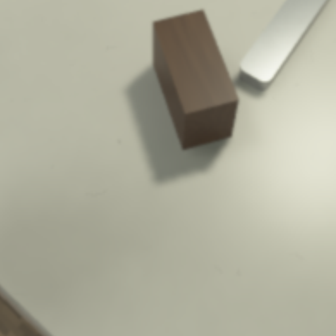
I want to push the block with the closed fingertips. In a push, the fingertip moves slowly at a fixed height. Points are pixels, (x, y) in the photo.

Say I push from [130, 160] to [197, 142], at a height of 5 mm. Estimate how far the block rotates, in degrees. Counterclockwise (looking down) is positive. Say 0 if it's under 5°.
41
